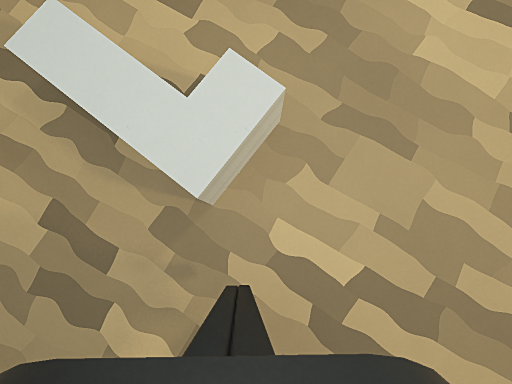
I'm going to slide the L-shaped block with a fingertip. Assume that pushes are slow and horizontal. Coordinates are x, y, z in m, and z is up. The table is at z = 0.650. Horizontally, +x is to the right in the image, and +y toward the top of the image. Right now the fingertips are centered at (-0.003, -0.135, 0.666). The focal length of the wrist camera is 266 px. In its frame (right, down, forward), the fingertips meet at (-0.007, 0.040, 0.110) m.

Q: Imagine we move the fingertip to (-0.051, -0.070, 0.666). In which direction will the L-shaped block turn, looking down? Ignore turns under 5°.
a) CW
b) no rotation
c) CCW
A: b

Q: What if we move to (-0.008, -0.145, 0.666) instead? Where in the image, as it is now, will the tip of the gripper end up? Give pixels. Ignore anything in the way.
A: (224, 316)
